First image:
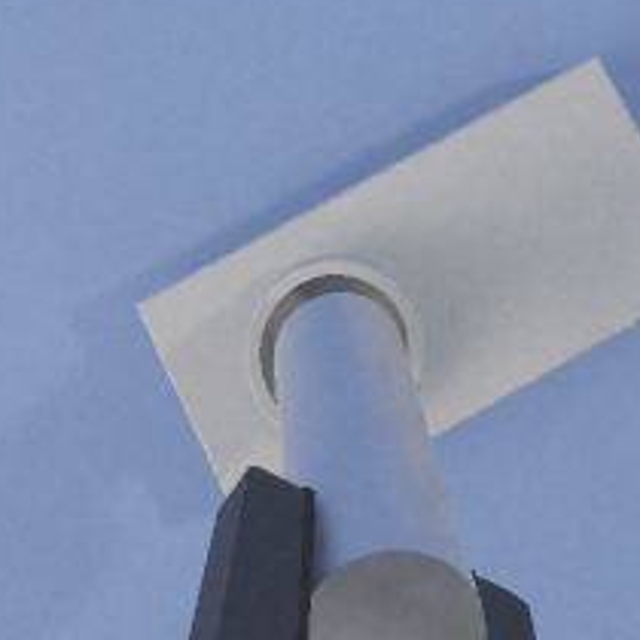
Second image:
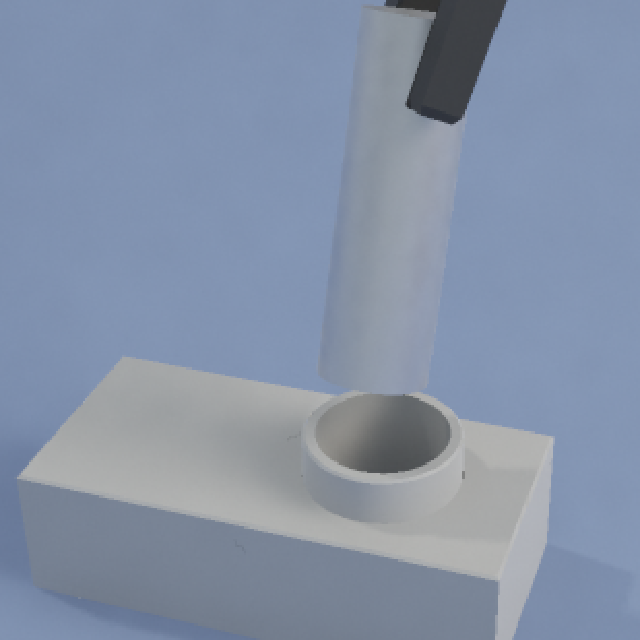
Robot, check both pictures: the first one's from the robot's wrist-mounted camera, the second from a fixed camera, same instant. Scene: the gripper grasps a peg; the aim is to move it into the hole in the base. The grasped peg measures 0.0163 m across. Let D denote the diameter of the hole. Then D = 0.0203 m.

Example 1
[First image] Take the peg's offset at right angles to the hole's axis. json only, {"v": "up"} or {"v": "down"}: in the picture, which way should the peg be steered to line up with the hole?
{"v": "down"}
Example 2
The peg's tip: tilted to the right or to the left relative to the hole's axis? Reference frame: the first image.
Left
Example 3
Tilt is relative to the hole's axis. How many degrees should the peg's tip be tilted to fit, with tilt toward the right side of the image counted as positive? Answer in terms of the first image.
6°
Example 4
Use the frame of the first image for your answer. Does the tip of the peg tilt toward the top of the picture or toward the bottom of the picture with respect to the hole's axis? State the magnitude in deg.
17 degrees up
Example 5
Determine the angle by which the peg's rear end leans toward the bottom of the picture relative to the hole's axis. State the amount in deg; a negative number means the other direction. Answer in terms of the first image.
+17
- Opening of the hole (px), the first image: (335, 352)
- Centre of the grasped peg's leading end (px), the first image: (338, 354)
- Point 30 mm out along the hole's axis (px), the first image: (327, 398)
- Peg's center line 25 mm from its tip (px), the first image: (358, 463)
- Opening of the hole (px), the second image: (382, 431)
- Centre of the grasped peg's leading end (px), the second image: (372, 376)
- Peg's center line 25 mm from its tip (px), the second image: (394, 208)
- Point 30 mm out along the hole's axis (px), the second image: (382, 255)
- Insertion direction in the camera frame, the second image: [-0.01, 0.86, 0.52]
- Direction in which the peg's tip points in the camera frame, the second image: [-0.13, 0.96, 0.25]
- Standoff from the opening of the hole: 10.2 mm
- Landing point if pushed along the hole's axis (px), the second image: (372, 433)
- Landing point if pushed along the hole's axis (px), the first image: (340, 341)
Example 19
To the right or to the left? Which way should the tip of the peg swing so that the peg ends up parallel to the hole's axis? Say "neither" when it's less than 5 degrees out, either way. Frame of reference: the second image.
Right
